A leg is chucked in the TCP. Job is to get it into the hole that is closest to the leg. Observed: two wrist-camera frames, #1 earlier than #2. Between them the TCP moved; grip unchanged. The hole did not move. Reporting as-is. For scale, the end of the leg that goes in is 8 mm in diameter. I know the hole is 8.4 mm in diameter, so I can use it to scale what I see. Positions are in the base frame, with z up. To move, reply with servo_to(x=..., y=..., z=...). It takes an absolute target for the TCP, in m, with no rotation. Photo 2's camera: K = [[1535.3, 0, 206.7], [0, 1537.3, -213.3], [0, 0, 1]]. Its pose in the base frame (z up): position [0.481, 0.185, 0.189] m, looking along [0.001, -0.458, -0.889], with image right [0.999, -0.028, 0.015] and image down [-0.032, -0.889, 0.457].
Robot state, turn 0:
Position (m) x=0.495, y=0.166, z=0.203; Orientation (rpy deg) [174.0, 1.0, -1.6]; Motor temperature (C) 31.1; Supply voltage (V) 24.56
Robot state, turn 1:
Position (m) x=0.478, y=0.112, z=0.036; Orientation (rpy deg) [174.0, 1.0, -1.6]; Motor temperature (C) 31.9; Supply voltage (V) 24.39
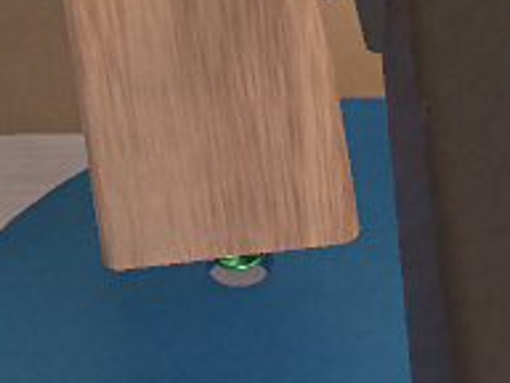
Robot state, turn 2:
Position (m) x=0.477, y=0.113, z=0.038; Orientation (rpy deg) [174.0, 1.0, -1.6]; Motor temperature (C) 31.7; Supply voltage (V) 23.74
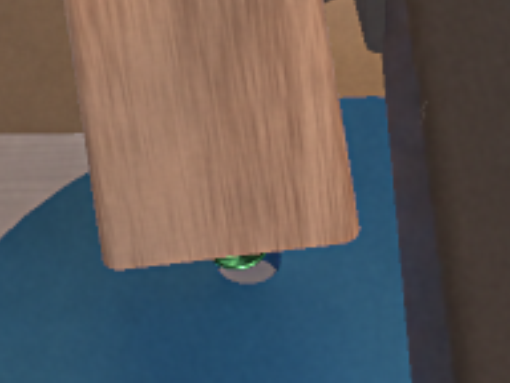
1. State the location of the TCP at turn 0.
x=0.495, y=0.166, z=0.203
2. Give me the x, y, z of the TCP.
x=0.477, y=0.113, z=0.038
